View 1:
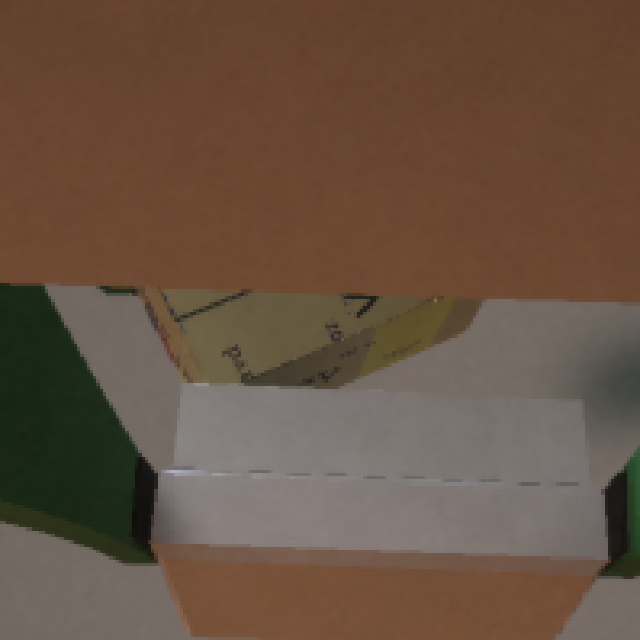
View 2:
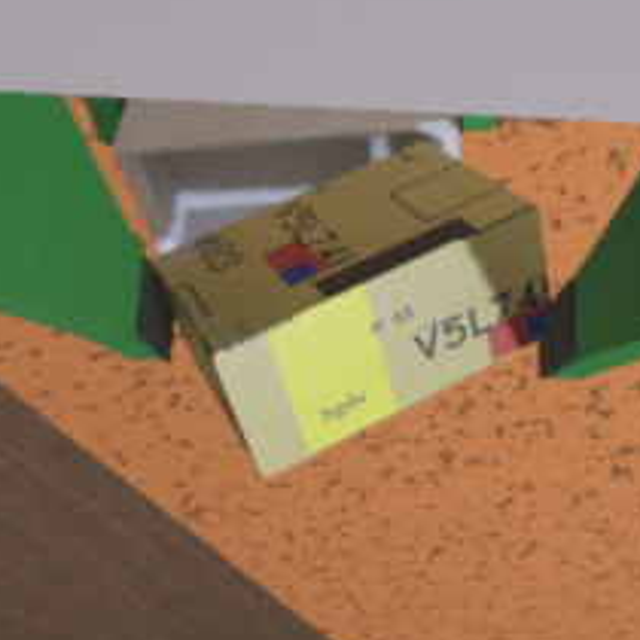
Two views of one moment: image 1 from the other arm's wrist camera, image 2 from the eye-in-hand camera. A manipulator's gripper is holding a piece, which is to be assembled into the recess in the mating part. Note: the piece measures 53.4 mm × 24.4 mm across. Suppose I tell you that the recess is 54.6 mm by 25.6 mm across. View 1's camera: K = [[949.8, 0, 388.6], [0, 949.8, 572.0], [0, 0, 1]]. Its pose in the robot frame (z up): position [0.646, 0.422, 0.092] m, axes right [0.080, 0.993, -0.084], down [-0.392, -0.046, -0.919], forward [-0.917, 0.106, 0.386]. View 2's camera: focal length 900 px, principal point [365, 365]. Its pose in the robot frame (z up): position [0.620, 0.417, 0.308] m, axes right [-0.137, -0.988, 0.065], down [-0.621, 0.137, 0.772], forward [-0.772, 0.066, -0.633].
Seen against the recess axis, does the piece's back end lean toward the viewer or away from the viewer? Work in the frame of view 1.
Toward

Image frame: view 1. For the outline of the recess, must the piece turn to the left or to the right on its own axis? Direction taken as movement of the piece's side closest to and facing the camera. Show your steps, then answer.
Across its leading end, its midline runs from [211, 421] to [482, 304]
Matched to the recess, that would run from [212, 423] to [484, 300]
So it's rolled about 3° to the right
Answer: Left

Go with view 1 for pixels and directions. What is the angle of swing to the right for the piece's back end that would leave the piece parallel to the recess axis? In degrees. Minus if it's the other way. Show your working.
Leading end at [352, 360]
10 mm back along its center line: [326, 310]
If it were straight, that would be at [353, 313]
The difference has a component of 27.3 px to the left
At about 5.69 px/mm, that's 27.3 / 5.69 = 4.8 mm
Its back end leans asin(4.8 / 10) = 29° that way, so its leading end points to the right
Answer: 29

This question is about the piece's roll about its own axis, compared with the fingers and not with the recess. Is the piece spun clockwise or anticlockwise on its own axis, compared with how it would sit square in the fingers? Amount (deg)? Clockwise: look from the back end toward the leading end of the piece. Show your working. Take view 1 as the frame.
Across its leading end, its midline runs from [211, 421] to [482, 304]
Square in the fingers, that would run from [218, 433] to [489, 285]
So it's rolled about 17° anticlockwise
Answer: Anticlockwise, 17°

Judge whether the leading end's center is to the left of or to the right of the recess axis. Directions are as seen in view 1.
Left

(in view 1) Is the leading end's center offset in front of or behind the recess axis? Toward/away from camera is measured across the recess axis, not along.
In front
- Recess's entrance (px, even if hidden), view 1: [379, 445]
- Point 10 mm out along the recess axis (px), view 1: [380, 395]
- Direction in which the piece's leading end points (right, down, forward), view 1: [0.46, 0.89, -0.07]
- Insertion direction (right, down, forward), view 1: [-0.01, 0.92, -0.40]
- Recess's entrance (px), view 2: [293, 203]
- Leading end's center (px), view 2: [312, 256]
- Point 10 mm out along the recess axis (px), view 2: [289, 240]
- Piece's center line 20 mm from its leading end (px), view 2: [359, 302]
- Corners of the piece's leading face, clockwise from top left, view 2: [149, 258], [427, 138], [451, 254], [199, 372]
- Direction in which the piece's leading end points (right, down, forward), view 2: [-0.43, -0.47, 0.77]
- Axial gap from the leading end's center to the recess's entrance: 16.0 mm
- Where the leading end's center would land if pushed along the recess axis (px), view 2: [318, 196]
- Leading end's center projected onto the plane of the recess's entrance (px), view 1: [349, 439]
